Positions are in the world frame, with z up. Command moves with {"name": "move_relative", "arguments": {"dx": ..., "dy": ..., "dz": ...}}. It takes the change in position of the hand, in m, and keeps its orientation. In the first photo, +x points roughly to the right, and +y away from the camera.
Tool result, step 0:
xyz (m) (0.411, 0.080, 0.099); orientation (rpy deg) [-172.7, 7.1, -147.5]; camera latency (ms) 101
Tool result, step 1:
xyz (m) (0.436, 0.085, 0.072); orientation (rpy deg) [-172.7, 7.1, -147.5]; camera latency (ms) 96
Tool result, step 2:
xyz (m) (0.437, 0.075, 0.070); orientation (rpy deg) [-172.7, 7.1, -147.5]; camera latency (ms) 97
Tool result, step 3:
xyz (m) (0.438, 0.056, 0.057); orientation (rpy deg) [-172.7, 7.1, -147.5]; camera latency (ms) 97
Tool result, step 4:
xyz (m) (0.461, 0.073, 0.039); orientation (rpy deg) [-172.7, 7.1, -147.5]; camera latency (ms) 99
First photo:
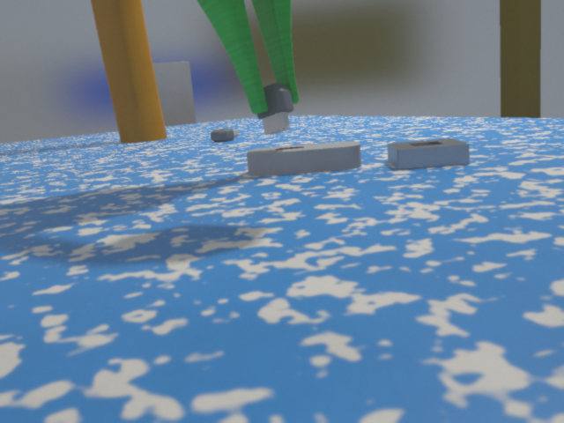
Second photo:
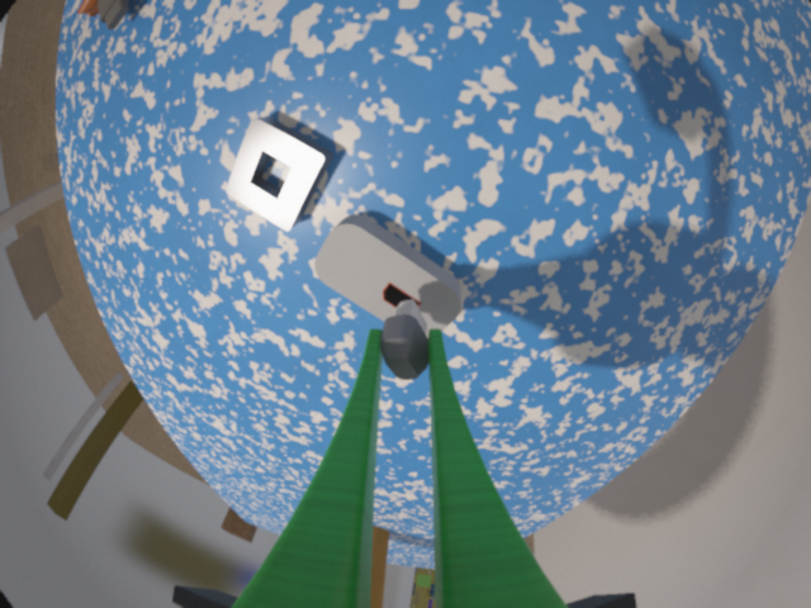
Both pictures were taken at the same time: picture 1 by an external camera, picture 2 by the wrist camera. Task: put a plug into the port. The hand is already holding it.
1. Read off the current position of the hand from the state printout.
(0.461, 0.073, 0.039)
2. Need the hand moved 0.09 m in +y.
{"name": "move_relative", "arguments": {"dx": 0.000, "dy": 0.090, "dz": 0.000}}
